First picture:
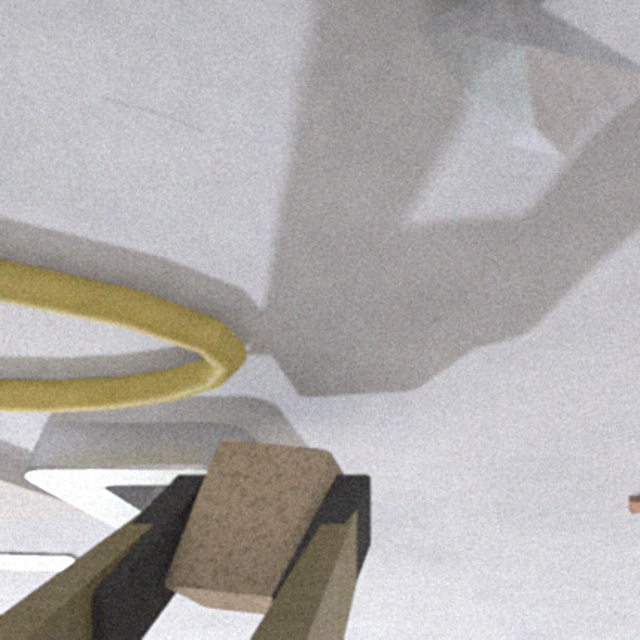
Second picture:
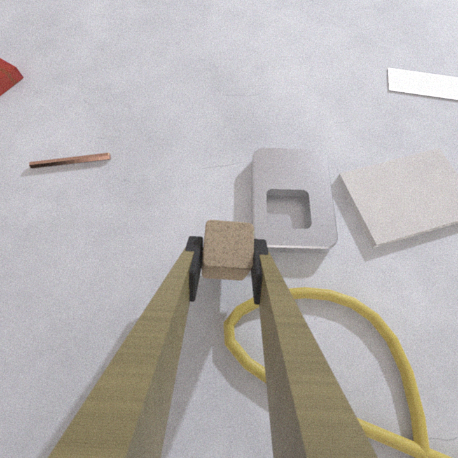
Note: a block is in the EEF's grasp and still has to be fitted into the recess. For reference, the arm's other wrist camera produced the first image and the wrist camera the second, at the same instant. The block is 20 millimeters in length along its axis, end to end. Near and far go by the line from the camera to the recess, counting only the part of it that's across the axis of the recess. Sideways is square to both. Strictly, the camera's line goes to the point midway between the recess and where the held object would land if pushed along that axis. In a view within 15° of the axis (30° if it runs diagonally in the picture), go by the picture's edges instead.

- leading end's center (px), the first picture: (288, 462)
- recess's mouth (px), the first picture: (175, 500)
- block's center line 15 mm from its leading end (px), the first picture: (256, 563)
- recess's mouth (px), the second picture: (288, 208)
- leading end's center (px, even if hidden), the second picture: (224, 258)
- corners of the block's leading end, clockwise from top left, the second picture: (205, 237), (245, 240), (244, 280), (202, 277)
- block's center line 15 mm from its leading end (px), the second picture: (227, 247)
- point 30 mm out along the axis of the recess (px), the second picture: (303, 174)
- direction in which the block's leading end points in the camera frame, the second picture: [-0.11, 0.37, 0.92]
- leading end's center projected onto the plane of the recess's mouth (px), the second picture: (224, 259)
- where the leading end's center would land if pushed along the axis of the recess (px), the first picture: (289, 456)
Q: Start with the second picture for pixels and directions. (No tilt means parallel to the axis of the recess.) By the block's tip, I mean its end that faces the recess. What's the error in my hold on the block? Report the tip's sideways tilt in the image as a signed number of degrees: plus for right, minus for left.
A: -5°
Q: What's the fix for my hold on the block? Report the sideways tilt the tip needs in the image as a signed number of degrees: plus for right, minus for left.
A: 5°
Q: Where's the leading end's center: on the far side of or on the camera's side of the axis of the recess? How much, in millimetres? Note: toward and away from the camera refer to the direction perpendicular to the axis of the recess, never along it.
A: 34.3 mm to the camera's side
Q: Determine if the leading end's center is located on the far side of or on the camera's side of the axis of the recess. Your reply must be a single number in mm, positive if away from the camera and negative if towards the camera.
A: -34.3
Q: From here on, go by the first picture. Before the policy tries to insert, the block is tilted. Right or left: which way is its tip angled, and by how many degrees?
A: Right, 5 degrees
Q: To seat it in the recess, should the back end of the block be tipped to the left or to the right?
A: right
